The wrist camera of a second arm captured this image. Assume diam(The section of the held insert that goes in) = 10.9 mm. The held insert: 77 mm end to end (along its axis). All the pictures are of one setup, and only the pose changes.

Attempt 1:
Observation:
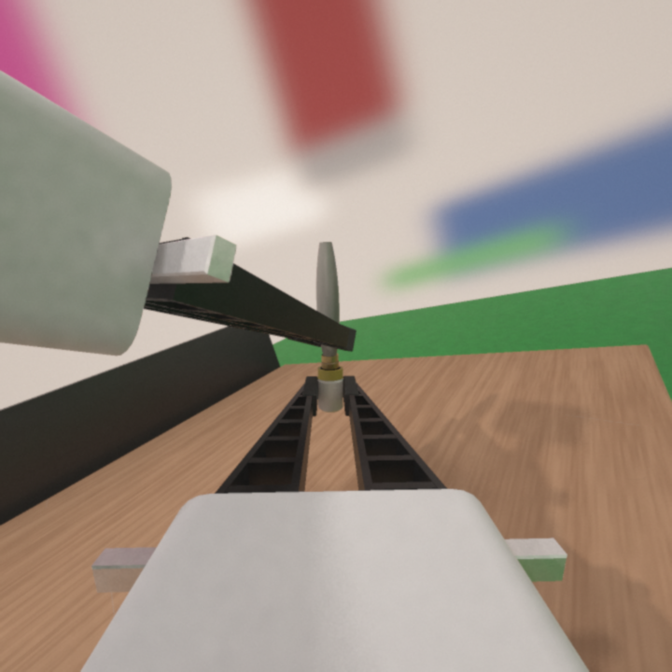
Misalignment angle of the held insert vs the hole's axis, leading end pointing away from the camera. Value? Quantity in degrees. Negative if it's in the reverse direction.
1.7
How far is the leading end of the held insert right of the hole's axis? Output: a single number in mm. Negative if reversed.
0
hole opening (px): [330, 367]
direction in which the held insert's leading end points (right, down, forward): [0.03, 0.98, 0.20]

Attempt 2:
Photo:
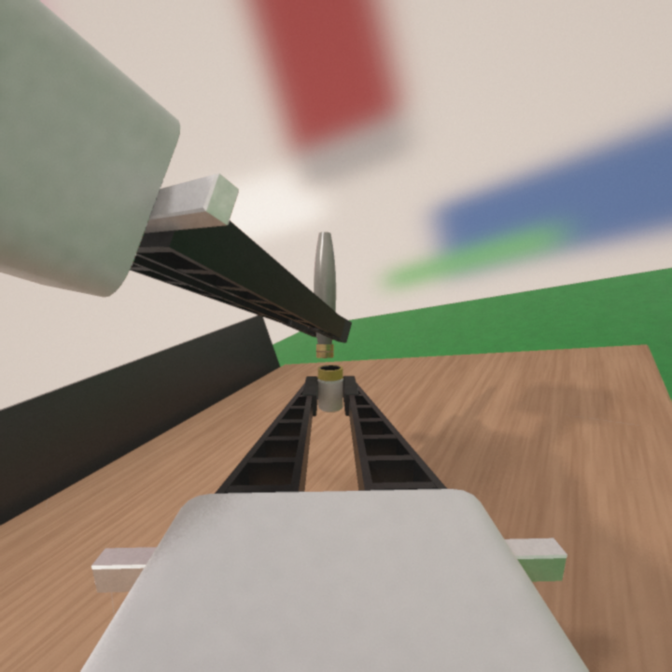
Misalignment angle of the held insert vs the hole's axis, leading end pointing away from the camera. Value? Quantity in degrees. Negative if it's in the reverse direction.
-8.9
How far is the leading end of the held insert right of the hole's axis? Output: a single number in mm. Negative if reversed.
-3
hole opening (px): [330, 367]
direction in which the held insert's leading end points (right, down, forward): [0.00, 1.00, 0.02]

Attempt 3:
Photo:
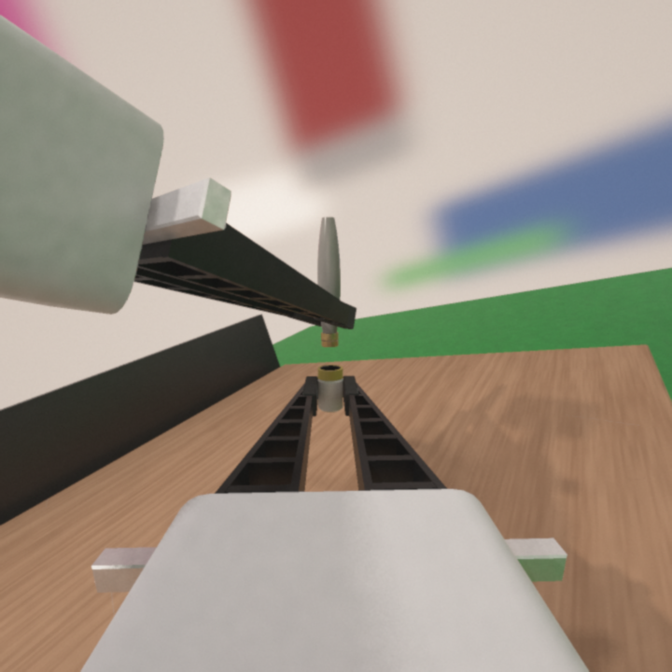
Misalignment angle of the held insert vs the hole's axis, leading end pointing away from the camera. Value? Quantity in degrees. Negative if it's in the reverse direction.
0.0
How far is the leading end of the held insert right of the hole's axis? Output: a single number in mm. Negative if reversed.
0
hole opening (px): [330, 367]
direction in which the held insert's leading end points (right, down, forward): [0.01, 0.99, 0.17]

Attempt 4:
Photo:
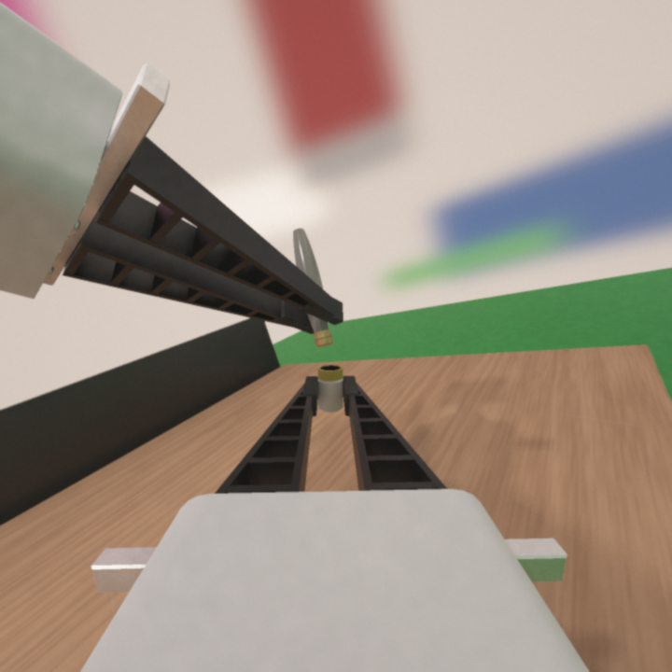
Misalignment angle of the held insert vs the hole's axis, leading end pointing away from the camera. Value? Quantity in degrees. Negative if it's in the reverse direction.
-18.3
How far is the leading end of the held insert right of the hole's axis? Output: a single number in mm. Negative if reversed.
-3
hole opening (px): [330, 367]
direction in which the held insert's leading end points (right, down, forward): [0.23, 0.96, -0.14]

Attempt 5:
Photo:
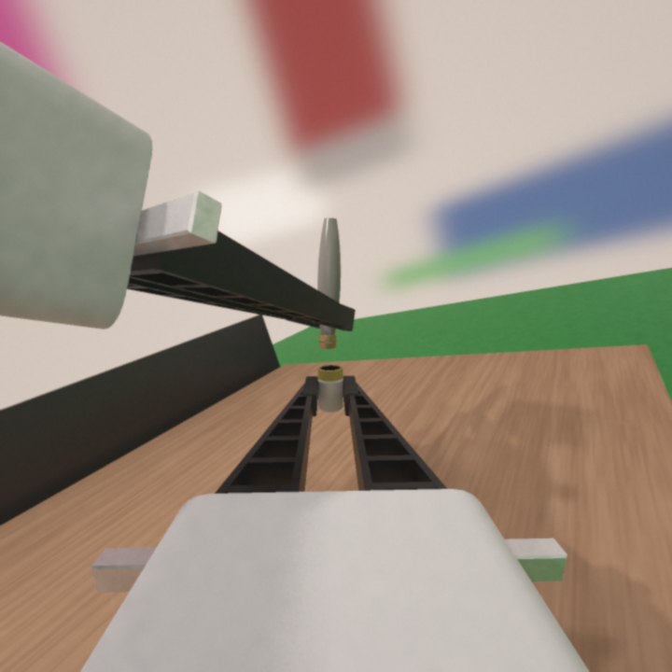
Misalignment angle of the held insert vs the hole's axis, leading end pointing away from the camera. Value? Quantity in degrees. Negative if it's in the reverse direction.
-1.2
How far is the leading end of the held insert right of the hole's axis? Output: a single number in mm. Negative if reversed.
-1
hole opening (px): [330, 367]
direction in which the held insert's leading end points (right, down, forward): [-0.03, 0.99, 0.15]

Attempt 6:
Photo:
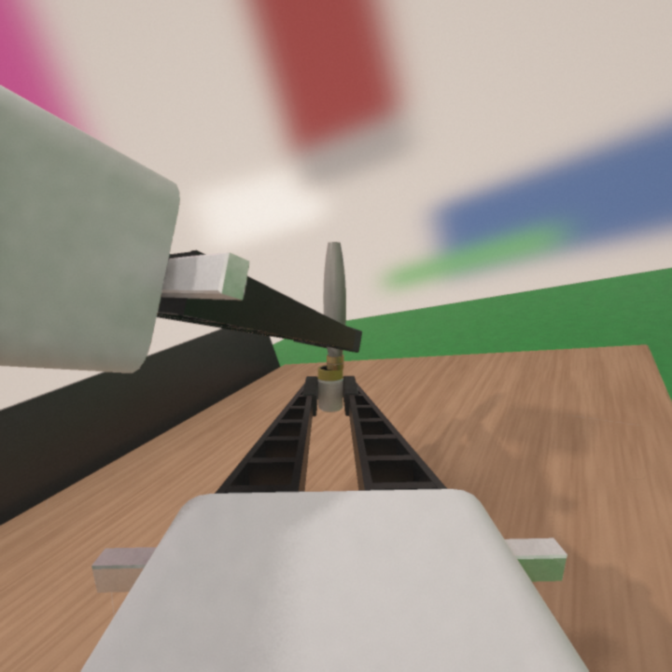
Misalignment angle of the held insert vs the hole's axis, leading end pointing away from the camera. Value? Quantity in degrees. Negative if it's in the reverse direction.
0.0
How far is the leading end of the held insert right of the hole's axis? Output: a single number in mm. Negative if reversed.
3
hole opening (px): [330, 367]
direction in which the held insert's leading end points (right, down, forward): [0.01, 0.99, 0.17]

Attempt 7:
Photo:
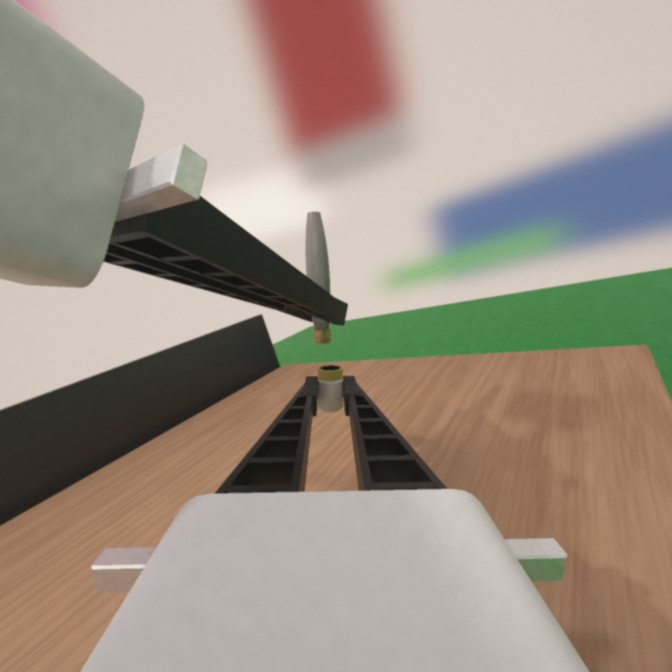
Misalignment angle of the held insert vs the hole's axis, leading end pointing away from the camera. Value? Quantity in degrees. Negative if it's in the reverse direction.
1.3
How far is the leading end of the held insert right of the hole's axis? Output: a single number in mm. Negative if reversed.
-4
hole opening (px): [330, 367]
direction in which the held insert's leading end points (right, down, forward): [0.06, 0.98, 0.20]
